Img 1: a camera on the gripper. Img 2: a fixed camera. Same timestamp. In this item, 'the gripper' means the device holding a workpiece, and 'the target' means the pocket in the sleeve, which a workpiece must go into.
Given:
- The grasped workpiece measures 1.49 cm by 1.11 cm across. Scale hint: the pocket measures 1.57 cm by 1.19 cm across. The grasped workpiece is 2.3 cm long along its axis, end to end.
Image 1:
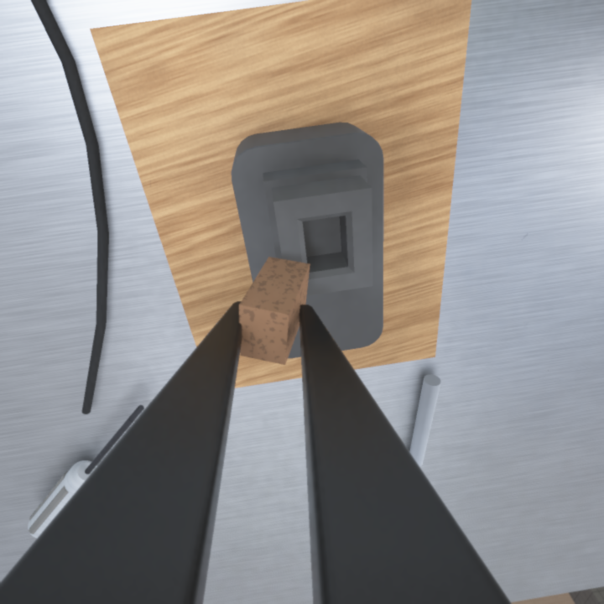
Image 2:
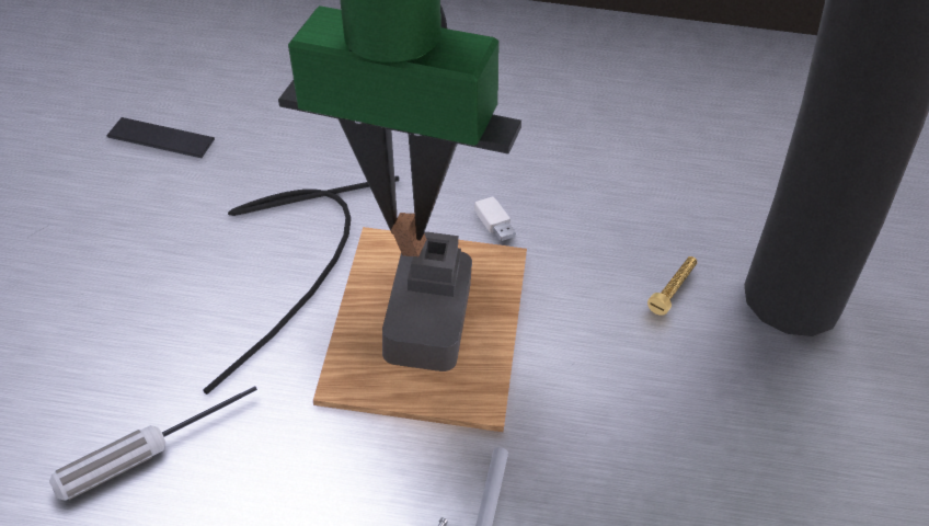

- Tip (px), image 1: (287, 284)
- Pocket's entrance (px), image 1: (327, 247)
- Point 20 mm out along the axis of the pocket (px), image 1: (340, 282)
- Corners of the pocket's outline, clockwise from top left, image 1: (302, 223), (346, 217), (349, 269), (308, 275)
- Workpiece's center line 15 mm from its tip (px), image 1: (272, 316)
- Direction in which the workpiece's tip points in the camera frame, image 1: [0.21, -0.55, 0.81]
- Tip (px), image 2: (414, 247)
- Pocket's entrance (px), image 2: (435, 249)
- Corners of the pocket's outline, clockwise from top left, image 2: (428, 239), (446, 242), (442, 259), (424, 257)
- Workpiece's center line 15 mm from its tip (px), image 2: (407, 230)
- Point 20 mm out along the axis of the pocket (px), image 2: (436, 226)
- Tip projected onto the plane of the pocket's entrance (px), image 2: (414, 254)
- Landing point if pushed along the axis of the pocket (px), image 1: (286, 274)

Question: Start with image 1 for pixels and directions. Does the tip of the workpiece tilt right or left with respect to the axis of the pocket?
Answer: Right

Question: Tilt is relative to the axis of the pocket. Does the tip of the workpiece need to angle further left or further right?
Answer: Further left

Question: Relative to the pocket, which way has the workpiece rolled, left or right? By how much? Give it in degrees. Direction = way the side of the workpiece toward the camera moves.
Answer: 11° right

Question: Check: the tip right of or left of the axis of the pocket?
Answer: Left

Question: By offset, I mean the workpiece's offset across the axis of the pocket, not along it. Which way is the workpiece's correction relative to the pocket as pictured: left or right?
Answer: Right

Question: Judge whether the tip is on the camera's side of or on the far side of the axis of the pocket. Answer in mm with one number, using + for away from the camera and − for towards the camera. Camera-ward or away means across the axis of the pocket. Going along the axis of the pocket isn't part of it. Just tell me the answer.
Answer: 5.0

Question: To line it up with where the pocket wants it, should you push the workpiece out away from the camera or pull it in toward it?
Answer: Pull in
